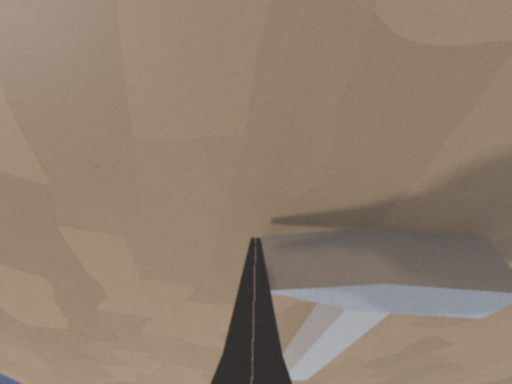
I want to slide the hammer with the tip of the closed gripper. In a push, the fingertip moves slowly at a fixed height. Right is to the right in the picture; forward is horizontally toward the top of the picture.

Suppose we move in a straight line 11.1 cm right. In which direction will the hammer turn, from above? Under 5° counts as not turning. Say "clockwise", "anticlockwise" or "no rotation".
no rotation
